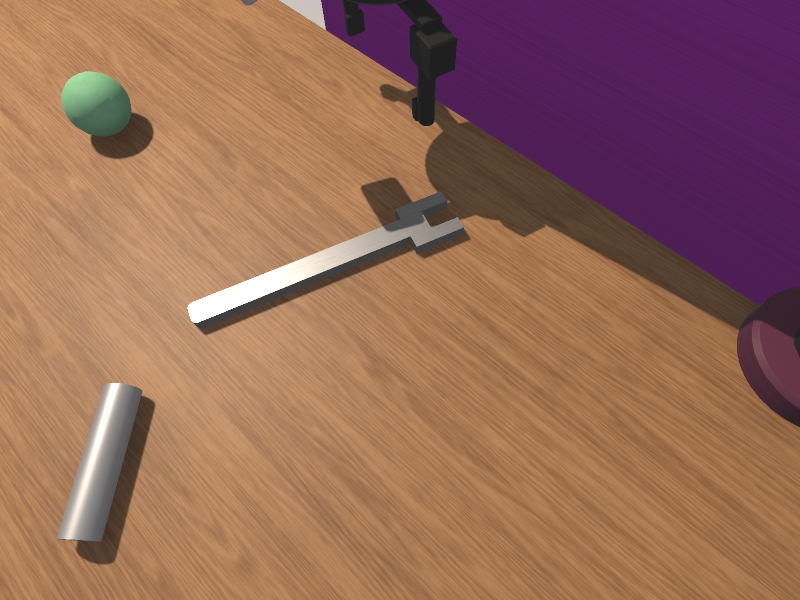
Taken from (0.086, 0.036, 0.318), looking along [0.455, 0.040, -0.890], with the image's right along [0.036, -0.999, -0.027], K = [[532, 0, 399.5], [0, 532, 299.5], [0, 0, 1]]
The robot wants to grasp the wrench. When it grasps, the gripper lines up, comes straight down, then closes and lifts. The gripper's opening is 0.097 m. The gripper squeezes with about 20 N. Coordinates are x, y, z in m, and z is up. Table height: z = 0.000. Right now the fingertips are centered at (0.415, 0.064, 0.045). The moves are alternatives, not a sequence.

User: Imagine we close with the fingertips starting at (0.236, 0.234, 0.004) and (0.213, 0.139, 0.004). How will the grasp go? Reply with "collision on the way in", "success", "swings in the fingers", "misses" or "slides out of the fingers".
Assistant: slides out of the fingers

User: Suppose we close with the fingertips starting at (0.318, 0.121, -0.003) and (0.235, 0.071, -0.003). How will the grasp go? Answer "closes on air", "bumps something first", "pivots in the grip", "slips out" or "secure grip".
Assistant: bumps something first

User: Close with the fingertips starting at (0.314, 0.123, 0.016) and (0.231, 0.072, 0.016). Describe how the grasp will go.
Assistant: The fingers miss it, and close on air.

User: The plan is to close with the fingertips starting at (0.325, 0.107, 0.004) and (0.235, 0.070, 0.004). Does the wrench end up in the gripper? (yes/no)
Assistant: yes

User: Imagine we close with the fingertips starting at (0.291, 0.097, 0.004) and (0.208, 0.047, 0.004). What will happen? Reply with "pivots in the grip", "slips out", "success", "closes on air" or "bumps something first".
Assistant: success

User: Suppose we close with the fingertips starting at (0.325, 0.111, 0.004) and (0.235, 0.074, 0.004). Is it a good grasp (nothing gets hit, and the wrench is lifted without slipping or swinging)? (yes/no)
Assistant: yes

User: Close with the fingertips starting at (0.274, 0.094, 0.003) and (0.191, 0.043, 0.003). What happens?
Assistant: A finger hits the wrench on the way in.

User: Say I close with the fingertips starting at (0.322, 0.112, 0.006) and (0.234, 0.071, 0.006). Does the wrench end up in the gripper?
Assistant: Yes

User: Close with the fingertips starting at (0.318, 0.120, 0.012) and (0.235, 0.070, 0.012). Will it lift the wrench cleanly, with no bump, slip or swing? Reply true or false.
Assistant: false
